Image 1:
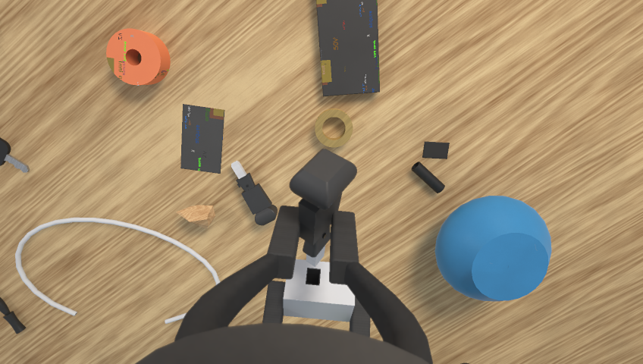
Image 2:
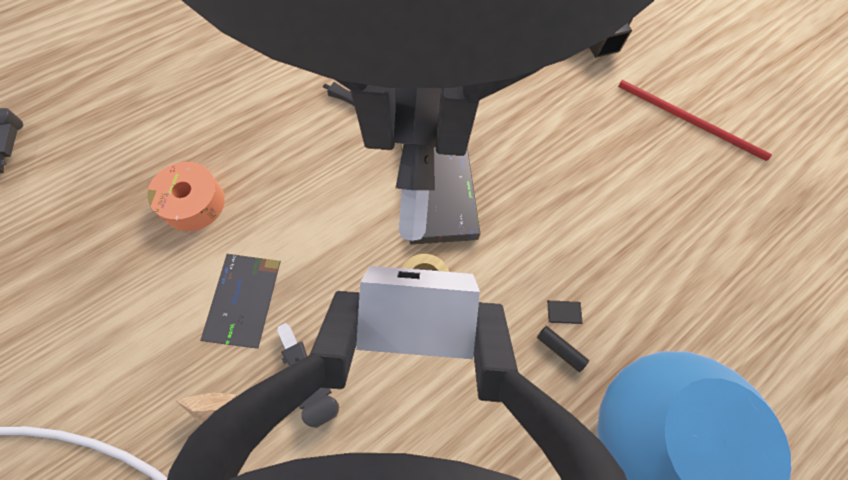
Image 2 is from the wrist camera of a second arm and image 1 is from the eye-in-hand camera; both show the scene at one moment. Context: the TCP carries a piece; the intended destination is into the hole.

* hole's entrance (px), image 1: (313, 276)
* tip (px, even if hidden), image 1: (314, 260)
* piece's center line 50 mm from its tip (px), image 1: (322, 192)
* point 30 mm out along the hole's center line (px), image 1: (316, 243)
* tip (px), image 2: (411, 238)
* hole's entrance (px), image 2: (408, 275)
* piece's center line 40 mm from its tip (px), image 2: (422, 105)
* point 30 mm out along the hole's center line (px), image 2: (416, 176)
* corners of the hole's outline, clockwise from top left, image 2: (399, 271), (419, 272), (418, 279), (397, 277)
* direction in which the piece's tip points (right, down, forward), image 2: [-0.08, 0.98, 0.16]
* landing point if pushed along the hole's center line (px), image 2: (409, 273)
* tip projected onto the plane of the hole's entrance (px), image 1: (313, 272)
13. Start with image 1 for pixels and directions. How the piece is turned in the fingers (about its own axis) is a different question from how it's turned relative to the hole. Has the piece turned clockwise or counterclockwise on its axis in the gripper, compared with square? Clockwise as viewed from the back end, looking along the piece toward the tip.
clockwise
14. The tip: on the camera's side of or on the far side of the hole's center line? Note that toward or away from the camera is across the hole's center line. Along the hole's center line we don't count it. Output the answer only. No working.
far side
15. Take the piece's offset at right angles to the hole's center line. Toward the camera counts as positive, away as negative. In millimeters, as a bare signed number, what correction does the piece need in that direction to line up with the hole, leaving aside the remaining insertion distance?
2.4
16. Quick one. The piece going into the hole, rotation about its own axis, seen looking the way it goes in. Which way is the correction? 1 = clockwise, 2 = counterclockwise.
2
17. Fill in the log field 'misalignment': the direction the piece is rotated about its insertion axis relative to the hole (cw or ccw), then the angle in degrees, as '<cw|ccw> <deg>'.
cw 30.3
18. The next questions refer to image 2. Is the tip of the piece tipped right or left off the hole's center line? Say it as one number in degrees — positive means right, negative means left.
-0.1
